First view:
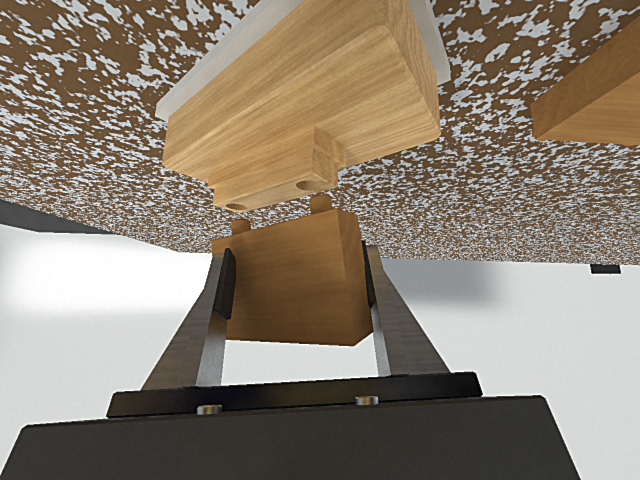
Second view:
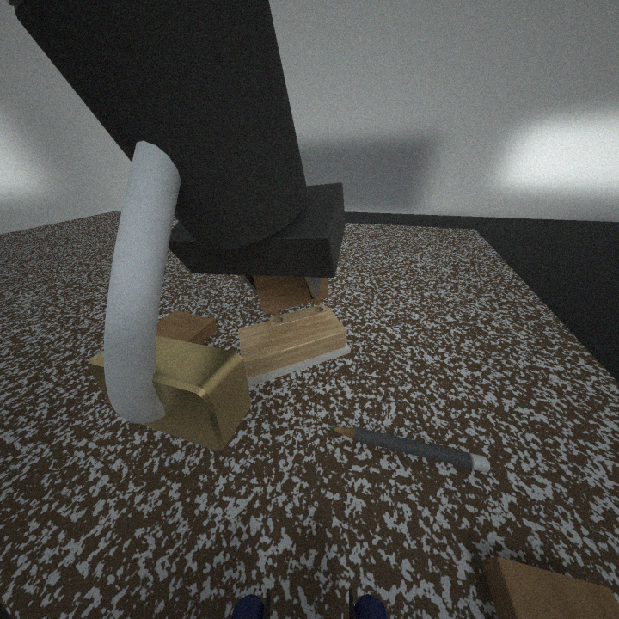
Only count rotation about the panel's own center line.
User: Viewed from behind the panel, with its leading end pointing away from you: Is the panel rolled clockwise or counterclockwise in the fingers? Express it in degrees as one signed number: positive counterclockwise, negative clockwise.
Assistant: 32
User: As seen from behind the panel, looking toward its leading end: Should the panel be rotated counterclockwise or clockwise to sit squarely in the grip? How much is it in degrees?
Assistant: 32° clockwise
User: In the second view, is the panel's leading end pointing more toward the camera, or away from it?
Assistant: Away
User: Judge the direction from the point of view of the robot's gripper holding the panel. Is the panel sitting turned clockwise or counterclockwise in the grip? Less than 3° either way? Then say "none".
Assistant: Counterclockwise
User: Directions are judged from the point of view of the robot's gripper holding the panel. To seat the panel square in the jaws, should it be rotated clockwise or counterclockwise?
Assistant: Clockwise
